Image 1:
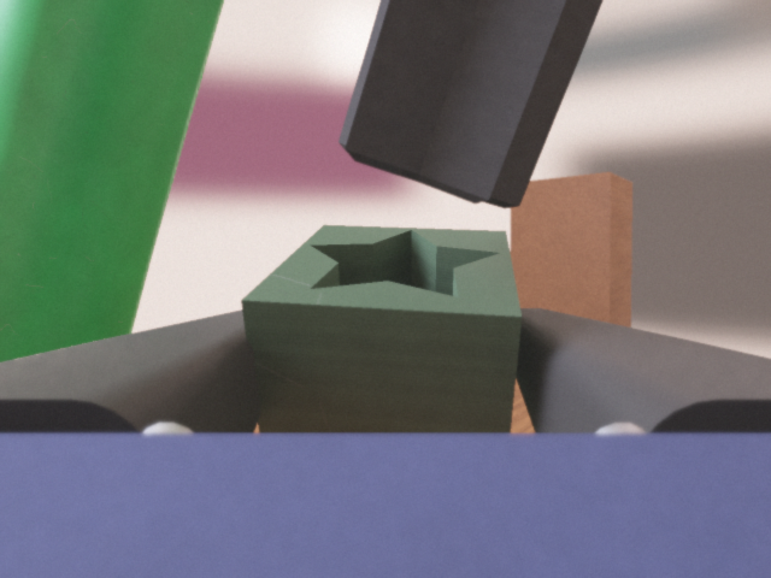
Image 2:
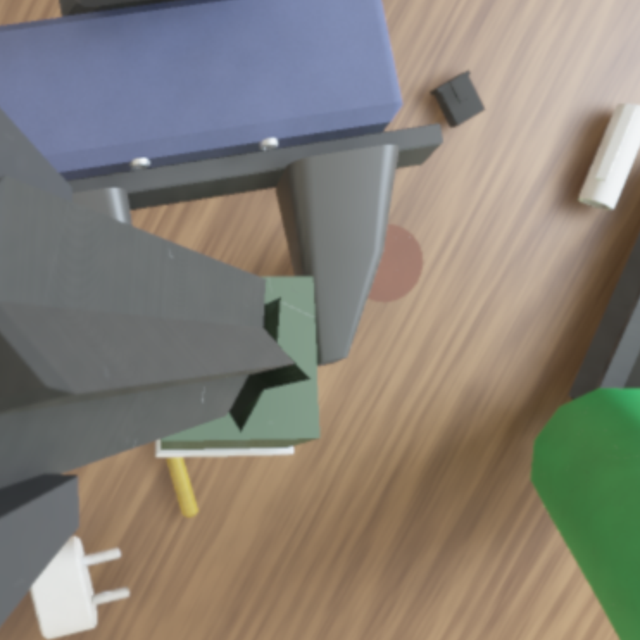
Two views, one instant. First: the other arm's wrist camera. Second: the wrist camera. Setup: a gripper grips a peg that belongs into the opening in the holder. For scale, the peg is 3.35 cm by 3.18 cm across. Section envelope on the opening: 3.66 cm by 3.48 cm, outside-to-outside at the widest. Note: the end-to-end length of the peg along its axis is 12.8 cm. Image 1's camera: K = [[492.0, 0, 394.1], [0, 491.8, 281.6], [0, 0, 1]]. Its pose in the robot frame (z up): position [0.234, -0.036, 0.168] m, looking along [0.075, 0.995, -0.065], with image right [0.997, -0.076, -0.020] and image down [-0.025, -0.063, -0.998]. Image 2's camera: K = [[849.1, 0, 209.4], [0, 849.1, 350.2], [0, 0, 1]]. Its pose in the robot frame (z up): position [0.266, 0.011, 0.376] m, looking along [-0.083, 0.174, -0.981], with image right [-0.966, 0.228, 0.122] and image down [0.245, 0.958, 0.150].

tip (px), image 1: (422, 181)
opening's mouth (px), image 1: (397, 259)
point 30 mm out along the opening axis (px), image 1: (396, 77)
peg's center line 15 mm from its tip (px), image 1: (455, 88)
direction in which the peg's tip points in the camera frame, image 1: [-0.32, 0.91, 0.25]
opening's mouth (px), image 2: (238, 357)
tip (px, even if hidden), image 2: (225, 341)
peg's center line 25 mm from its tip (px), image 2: (197, 341)
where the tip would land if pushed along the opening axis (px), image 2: (221, 351)
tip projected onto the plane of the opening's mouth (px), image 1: (421, 263)

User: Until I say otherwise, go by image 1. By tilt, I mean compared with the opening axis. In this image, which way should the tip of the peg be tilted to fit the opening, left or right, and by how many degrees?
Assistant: Right, 19.1 degrees

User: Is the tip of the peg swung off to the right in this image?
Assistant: No.

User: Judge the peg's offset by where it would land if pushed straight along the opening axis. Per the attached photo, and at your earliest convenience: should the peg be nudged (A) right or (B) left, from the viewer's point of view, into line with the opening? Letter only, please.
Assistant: B

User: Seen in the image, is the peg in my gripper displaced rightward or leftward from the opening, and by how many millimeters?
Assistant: Rightward, 4 mm

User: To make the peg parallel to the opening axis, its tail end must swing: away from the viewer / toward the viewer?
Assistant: toward

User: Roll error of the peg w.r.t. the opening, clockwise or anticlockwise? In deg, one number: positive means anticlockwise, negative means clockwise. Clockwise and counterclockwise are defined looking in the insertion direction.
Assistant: -0.9

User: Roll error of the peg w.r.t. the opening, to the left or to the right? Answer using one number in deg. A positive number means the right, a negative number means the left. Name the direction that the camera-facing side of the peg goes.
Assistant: -0.9

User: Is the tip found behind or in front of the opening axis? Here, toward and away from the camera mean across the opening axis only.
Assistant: in front
